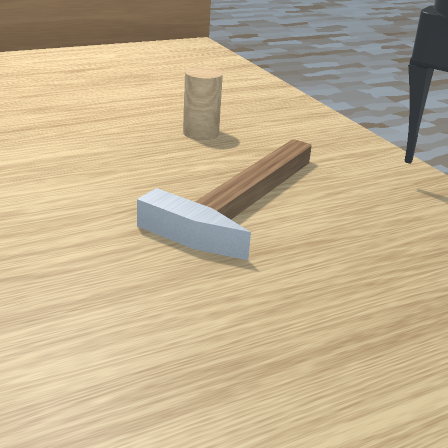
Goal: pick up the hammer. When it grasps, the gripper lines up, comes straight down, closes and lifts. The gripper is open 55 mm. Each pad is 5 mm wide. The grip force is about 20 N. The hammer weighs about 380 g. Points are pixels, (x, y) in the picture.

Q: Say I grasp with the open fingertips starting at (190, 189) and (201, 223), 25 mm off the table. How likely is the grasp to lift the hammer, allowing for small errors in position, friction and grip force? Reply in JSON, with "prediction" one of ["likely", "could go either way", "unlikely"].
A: {"prediction": "could go either way"}
